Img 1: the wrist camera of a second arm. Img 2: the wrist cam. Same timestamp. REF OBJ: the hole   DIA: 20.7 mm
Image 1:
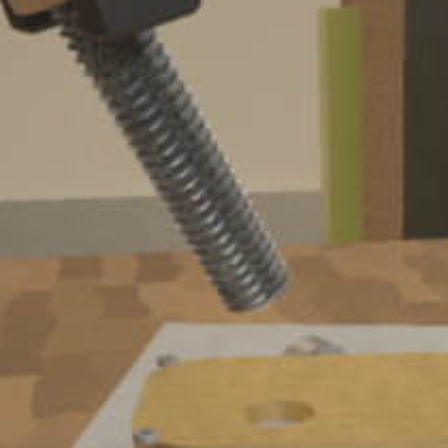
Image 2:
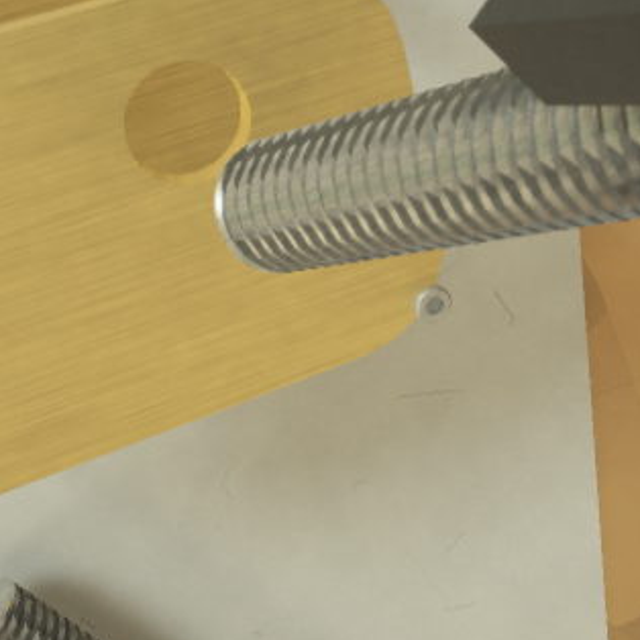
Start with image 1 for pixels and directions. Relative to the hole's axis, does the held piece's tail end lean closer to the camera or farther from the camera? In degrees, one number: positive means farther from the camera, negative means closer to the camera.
-16

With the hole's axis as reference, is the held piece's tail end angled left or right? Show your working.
Tip at [259, 292]
50 mm back along its center line: [163, 126]
If it were straight, that would be at [250, 94]
The difference has a component of 85.9 px left
At about 4.17 px/mm, that's 85.9 / 4.17 = 20.6 mm
Its tail end leans asin(20.6 / 50) = 24° that way, so its tip points right
Answer: Left

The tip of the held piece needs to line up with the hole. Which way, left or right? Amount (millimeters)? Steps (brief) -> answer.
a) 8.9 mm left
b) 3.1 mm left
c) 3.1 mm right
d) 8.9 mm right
Tip at [259, 292], hole at [276, 412]
Gap along the axis ≈ 31.8 mm
Pushed straight in, it lands at [264, 404]
Its miss has a component of 11.5 px left
Scale that way ≈ 3.66 px/mm
Offset = 11.5 / 3.66 = 3.1 mm
Answer: c

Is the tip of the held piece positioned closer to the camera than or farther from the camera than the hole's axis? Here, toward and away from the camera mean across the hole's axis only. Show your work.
Image 1: tip at [259, 292], hole at [276, 412]
Image 2: tip at [269, 206], hole at [188, 122]
Let g be the gap along the axis, d the offset away from image 1's camera, and s the offset to the right in image 1
s ≈ -3.2 mm
In image 1 it looks 32.1 mm out along the axis: 0.94 g + 0.35 d = 32.1
In image 2 it looks 16.6 mm out along the axis: 0.3 g + 0.85 d - 0.43 s = 16.6
Solving: g = 31.6 mm, d = 6.7 mm
Answer: Farther
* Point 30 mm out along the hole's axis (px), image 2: [233, 168]
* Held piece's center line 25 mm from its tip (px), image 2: [377, 183]
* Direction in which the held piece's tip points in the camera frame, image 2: [-0.66, 0.16, 0.74]
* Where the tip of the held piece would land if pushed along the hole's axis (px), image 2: [218, 154]

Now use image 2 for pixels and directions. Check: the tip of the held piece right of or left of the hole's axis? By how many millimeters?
4.6 mm right

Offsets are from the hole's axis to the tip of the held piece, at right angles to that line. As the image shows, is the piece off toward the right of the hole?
Yes
